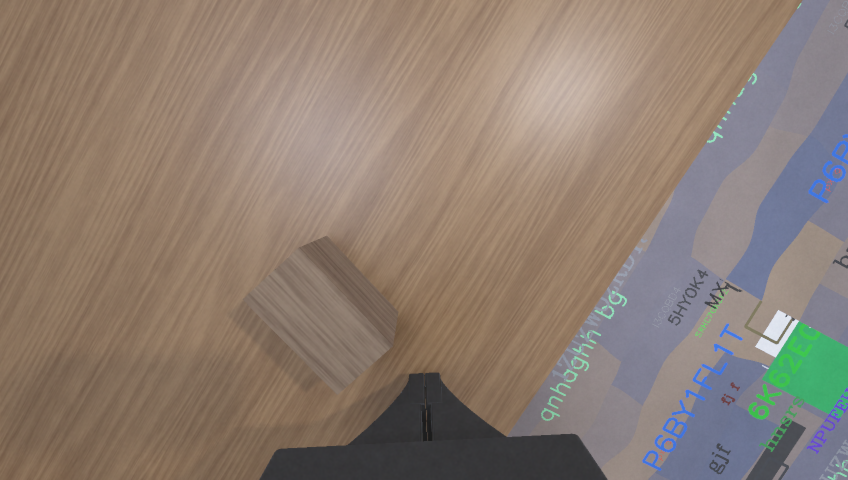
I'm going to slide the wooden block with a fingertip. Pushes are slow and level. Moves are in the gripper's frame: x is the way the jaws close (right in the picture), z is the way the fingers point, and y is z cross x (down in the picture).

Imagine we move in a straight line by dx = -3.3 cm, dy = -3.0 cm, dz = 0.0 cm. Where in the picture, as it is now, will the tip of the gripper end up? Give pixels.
(348, 333)

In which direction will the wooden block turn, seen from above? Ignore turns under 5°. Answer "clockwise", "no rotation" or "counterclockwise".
clockwise
